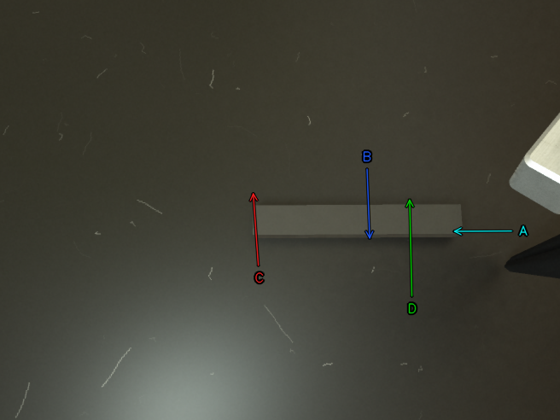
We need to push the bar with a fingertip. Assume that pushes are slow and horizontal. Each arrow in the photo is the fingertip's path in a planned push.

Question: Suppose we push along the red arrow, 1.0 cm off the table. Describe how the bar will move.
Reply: It slides, and turns clockwise by about 20° (seen from above).
